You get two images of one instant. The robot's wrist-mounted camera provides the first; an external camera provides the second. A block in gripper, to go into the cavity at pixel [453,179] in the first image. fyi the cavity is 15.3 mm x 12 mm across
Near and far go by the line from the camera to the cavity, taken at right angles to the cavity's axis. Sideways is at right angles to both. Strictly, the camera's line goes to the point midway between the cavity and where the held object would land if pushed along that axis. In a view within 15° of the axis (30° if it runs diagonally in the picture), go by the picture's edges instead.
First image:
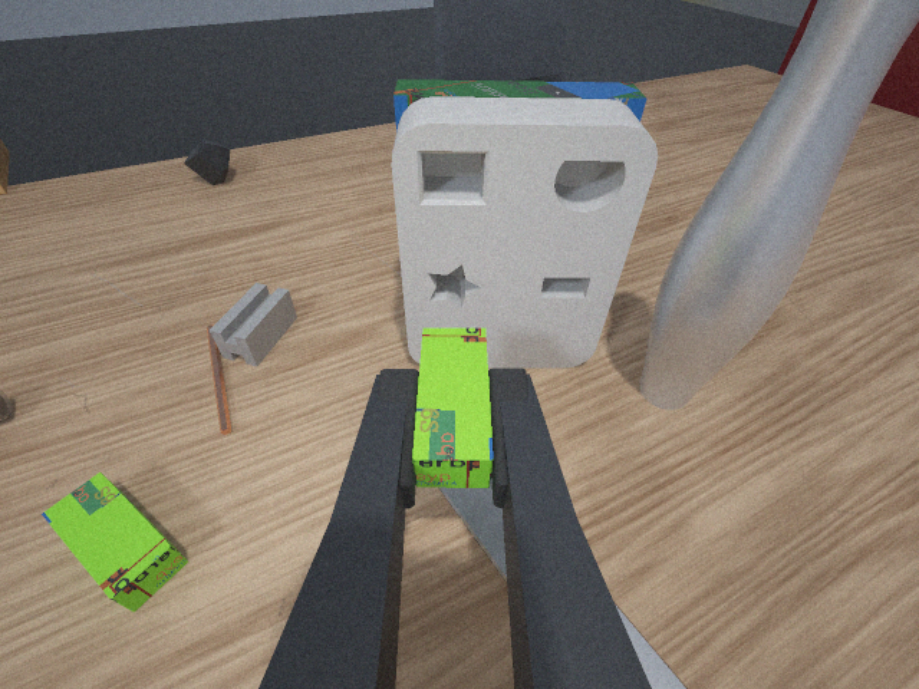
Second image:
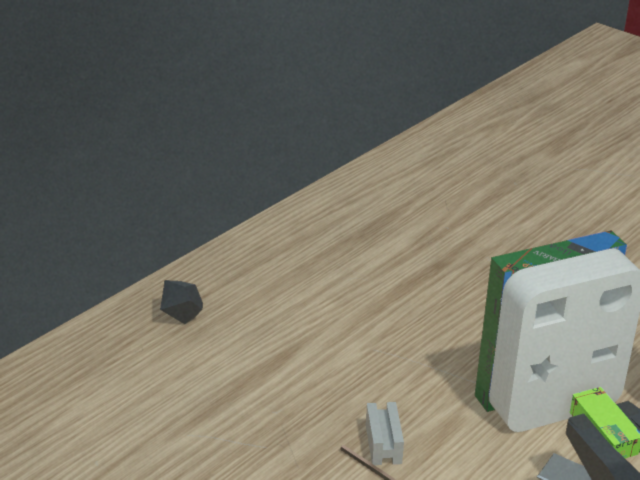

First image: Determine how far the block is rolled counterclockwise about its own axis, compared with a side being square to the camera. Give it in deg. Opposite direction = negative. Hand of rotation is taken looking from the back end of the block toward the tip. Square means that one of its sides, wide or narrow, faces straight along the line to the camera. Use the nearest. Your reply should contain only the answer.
1

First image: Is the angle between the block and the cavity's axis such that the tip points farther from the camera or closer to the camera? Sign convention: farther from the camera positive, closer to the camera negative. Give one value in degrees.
0

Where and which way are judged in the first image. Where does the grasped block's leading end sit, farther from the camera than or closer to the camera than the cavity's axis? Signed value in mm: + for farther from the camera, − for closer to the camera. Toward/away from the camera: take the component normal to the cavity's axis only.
24.1

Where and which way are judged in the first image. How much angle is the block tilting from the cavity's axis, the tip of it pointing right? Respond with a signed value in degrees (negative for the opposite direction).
1

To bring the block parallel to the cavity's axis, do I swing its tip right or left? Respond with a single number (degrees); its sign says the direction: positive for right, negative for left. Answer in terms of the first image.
-1

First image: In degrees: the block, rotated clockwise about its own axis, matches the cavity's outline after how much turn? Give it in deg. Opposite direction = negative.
1
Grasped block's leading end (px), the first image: (454, 343)
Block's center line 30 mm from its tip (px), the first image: (453, 458)
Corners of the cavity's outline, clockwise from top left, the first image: (421, 154), (485, 155), (482, 201), (423, 201)
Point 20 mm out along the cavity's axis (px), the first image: (453, 221)
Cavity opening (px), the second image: (551, 312)
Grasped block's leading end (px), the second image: (584, 399)
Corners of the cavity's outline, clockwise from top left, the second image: (538, 305), (568, 298), (564, 319), (535, 326)
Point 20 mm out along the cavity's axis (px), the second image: (575, 338)
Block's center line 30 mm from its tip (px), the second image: (622, 444)
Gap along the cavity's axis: 33.4 mm
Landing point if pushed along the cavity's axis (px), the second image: (545, 353)
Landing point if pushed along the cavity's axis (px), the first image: (453, 260)

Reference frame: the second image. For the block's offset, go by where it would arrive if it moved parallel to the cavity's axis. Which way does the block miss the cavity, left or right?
left

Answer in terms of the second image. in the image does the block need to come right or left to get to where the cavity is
right
